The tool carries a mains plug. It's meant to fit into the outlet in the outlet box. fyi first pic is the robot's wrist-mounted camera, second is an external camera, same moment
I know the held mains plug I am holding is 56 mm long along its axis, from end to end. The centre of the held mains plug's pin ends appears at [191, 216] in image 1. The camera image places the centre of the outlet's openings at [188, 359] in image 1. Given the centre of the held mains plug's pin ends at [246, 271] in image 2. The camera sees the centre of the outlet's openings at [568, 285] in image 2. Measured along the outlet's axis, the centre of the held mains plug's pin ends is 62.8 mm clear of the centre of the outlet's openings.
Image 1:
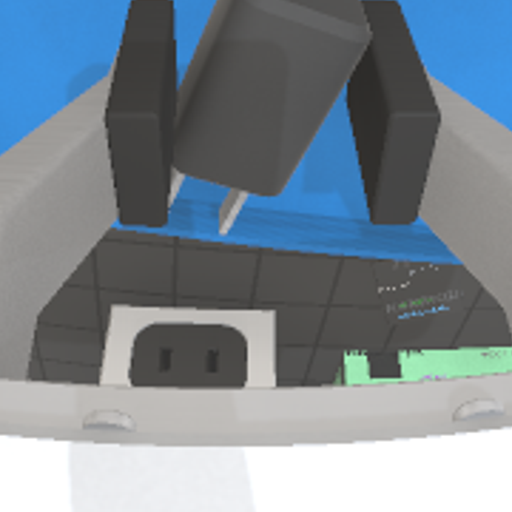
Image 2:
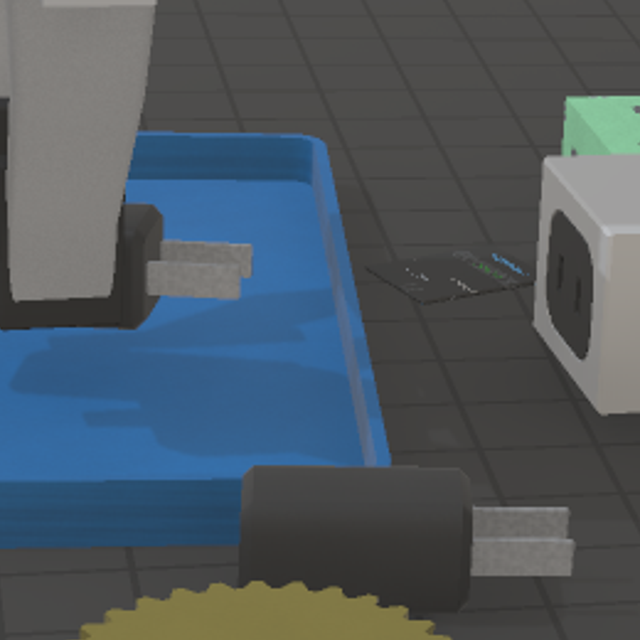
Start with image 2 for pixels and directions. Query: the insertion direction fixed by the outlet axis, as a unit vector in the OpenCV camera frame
[0.92, -0.03, 0.39]
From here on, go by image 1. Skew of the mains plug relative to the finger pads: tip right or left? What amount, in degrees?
21.0° left
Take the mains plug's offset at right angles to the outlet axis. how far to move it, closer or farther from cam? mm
farther, 5.1 mm
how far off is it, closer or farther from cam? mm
closer, 5.1 mm
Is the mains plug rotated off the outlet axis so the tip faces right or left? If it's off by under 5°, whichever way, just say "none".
left
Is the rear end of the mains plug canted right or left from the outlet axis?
right
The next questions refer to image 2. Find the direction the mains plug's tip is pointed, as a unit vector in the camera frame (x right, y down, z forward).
[1.00, 0.05, 0.04]
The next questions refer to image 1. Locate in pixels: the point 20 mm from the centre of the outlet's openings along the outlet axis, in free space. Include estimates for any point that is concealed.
[184, 318]
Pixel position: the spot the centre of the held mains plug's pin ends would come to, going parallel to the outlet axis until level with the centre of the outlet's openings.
[201, 374]
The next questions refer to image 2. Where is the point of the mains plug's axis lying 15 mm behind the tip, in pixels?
[166, 267]
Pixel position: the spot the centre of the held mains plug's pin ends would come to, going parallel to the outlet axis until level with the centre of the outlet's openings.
[565, 256]
